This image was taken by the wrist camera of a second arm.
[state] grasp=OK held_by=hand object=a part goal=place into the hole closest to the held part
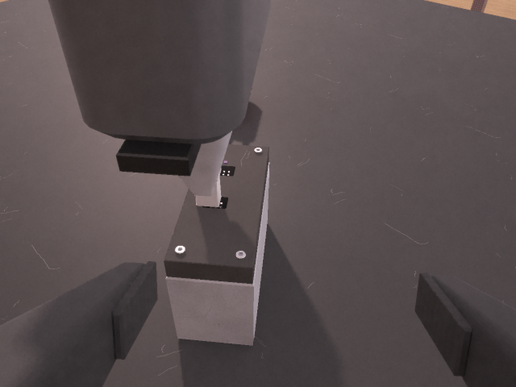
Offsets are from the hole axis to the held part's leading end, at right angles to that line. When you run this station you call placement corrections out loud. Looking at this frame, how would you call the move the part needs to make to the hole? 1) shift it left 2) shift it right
2
